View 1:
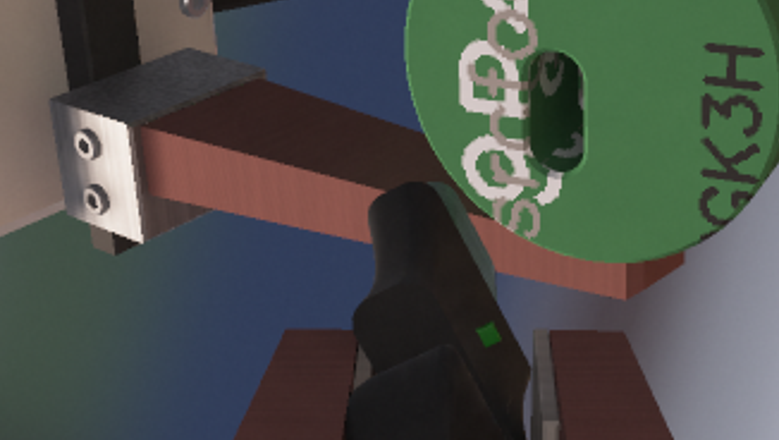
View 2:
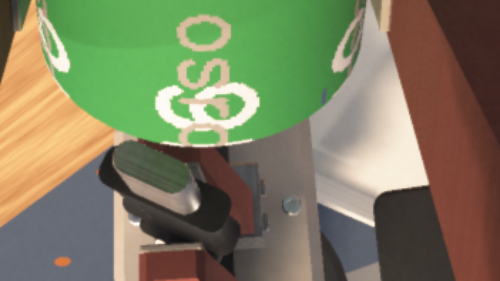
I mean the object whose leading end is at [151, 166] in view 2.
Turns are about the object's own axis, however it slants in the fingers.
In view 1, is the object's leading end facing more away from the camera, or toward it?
away

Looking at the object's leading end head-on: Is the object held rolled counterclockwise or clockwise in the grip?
clockwise
